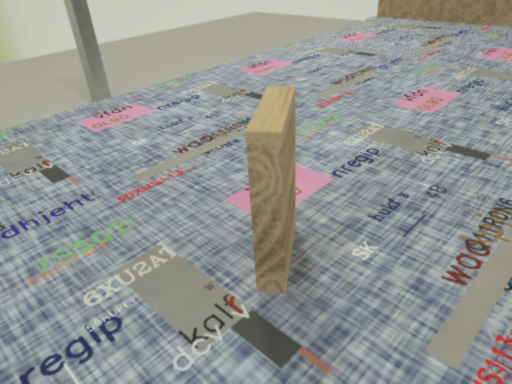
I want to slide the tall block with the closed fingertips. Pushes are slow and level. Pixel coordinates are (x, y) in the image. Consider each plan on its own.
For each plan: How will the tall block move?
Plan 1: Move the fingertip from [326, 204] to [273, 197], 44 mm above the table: It starts to tip over.
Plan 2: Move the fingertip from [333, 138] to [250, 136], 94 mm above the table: It starts to tip over.
